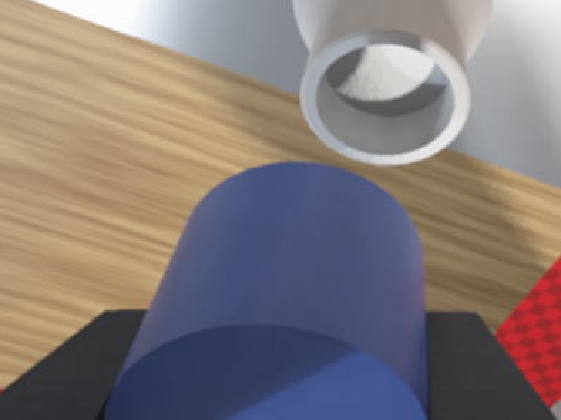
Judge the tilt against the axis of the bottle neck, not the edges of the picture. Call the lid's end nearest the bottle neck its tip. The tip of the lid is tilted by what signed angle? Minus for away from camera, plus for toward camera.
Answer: -7°
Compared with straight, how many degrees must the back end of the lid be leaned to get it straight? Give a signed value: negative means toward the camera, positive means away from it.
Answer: +7°
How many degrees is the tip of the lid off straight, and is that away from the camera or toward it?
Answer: 7°, away from the camera
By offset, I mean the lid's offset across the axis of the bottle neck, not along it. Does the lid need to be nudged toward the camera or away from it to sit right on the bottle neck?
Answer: Toward it
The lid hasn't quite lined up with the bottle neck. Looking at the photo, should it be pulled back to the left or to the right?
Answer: It should be pulled back to the right.
